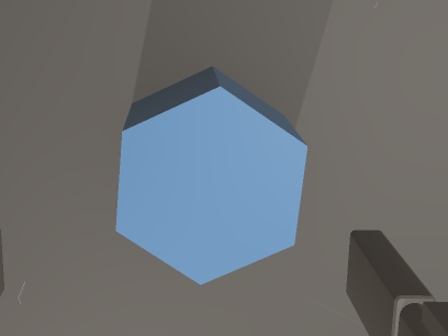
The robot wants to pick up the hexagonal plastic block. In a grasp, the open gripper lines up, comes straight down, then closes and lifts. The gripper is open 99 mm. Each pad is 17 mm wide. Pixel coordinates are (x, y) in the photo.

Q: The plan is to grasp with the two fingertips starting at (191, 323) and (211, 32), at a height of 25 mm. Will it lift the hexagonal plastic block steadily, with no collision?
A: Yes.
